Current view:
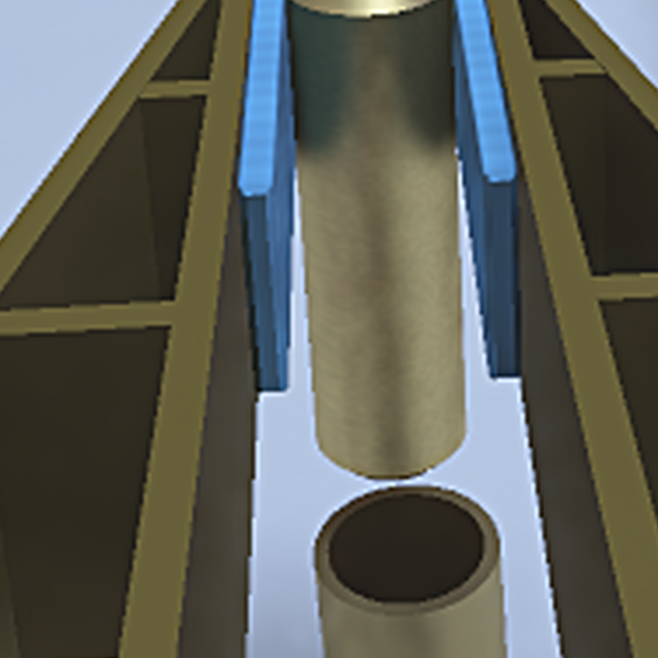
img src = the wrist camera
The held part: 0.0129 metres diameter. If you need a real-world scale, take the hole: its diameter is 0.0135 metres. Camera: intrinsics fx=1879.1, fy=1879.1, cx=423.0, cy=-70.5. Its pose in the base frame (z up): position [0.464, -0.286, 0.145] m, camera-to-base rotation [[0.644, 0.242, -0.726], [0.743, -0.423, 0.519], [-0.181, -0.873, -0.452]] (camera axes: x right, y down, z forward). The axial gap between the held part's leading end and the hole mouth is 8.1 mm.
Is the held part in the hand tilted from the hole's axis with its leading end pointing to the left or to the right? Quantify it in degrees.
2 degrees left

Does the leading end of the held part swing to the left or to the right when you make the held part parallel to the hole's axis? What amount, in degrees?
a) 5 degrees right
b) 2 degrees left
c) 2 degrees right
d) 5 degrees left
c

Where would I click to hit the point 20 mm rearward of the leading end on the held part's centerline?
(381, 245)

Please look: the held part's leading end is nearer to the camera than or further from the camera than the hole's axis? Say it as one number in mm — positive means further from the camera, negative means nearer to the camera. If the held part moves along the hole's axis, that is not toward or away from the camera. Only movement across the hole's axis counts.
3.0

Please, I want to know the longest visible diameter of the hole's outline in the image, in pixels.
157

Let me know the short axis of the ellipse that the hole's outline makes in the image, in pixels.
109

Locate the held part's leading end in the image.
(392, 448)

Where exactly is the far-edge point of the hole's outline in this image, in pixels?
(401, 494)

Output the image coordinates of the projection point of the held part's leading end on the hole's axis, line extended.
(400, 471)

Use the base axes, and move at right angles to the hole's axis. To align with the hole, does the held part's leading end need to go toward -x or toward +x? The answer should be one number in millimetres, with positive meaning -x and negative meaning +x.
-2.7

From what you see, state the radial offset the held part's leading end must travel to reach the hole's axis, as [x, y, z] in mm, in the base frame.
[2.7, -1.4, 0.1]

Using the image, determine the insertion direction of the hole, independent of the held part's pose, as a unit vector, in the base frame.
[-0.02, -0.13, -0.99]

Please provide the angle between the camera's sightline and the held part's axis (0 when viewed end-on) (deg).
53

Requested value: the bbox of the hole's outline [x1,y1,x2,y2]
[328, 494, 484, 604]

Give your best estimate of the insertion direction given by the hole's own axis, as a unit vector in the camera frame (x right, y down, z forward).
[0.06, 0.92, 0.40]

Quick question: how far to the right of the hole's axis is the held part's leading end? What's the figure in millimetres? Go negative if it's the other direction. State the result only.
-0.5

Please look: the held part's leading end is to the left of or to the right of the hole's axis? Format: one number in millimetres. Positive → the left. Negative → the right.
0.5

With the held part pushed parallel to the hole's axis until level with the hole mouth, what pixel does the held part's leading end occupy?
(398, 523)

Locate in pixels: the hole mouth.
(406, 547)
